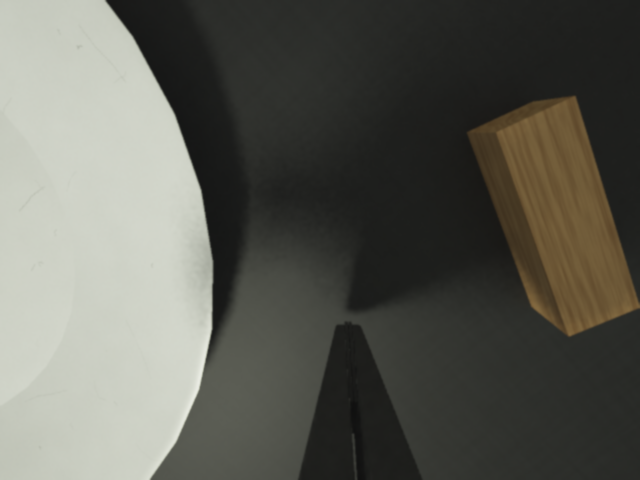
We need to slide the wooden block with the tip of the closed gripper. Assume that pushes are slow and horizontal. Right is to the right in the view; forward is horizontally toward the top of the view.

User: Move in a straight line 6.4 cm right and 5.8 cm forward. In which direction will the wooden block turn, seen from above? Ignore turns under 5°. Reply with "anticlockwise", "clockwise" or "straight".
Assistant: clockwise

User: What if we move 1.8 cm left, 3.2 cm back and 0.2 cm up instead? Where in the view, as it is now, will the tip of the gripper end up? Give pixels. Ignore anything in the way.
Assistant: (287, 434)

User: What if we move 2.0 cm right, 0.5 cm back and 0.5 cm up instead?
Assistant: (415, 361)

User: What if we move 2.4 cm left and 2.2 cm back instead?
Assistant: (268, 403)
